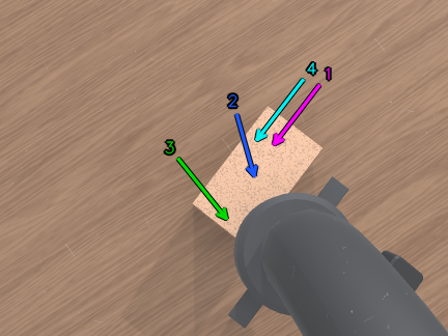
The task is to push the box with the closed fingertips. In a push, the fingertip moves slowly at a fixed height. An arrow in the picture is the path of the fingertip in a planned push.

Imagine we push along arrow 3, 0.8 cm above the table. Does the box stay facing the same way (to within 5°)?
No.

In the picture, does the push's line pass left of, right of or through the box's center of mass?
Left of it

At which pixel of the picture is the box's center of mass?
(255, 178)

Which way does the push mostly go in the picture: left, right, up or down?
down

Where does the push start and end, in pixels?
From (178, 158) to (226, 218)
